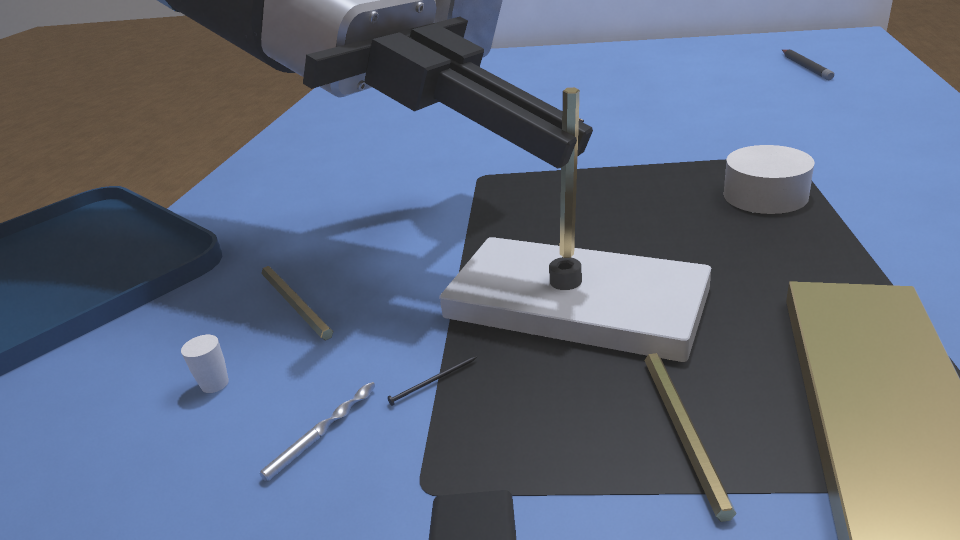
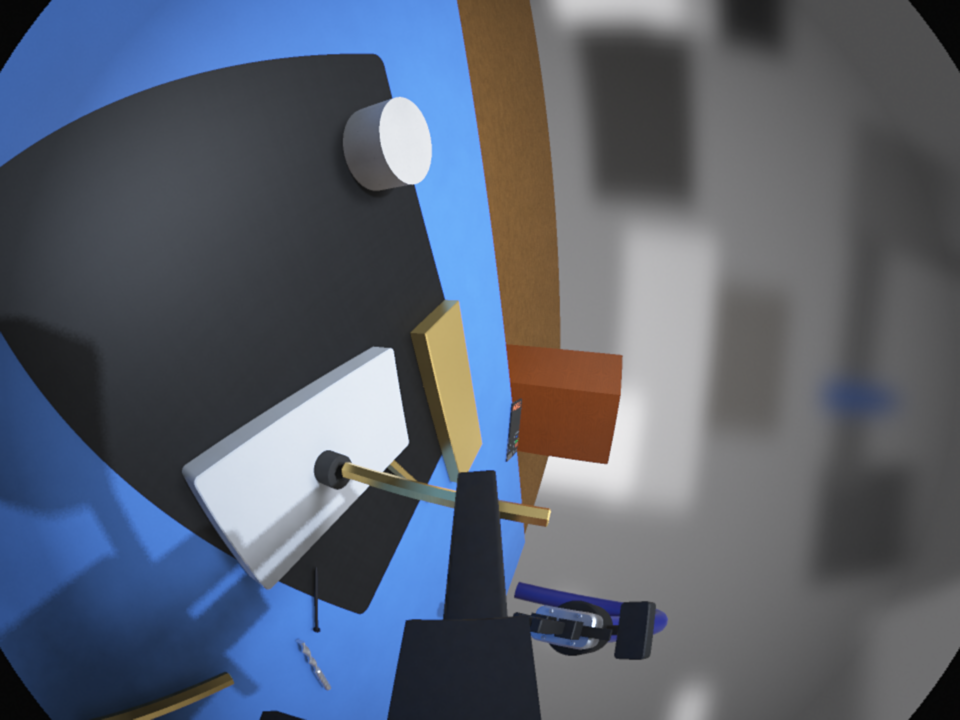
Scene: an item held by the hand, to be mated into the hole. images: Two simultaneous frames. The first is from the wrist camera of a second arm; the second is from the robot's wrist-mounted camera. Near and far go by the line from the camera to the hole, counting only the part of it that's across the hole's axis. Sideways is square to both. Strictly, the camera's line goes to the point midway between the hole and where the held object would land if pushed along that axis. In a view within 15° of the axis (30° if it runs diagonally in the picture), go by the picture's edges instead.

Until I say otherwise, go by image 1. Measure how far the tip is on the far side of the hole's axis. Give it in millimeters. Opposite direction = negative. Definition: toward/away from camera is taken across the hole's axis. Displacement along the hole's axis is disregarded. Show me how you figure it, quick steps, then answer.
Image 1: tip at (566, 254), hole at (565, 264)
Image 2: tip at (345, 469), hole at (341, 472)
Let g be the gap along the axis, d the offset away from image 1's camera, and s the offset to the right in image 1
s ≈ 1.0 mm
In image 1 it looks 4.8 mm out along the axis: 0.85 g + 0.53 d = 4.8
In image 2 it looks 1.3 mm out along the axis: 0.77 g - 0.6 d + 0.21 s = 1.3
Solving: g = 3.8 mm, d = 3.0 mm
So: +3.0
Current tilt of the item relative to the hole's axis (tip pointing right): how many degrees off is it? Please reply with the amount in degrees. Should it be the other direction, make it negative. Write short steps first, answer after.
Tip at (566, 254)
50 mm back along its center line: (569, 159)
If it were straight, that would be at (562, 156)
The difference has a component of 6.8 px right
At about 2.31 px/mm, that's 6.8 / 2.31 = 2.9 mm
Its tail end leans asin(2.9 / 50) = 3° that way, so its tip points left
So: -3
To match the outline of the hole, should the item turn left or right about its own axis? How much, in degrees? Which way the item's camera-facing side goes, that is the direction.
7° right
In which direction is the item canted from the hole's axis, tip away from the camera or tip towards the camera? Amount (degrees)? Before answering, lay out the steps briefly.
If it were straight, the item would be seen about 59° from end-on
It's seen about 56° from end-on
Its tail end leans 59 - 56 = 3° towards the camera, so its tip points away from the camera
So: 3° away
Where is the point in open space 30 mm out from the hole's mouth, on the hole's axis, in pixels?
(562, 208)
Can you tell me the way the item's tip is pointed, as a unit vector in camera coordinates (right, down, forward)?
[0.05, 0.81, 0.58]
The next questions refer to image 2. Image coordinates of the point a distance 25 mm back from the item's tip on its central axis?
(398, 485)
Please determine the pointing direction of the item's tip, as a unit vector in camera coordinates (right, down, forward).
[-0.96, -0.10, 0.28]
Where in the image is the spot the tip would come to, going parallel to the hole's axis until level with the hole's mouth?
(339, 466)
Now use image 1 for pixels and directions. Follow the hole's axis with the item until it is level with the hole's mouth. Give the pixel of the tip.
(567, 261)
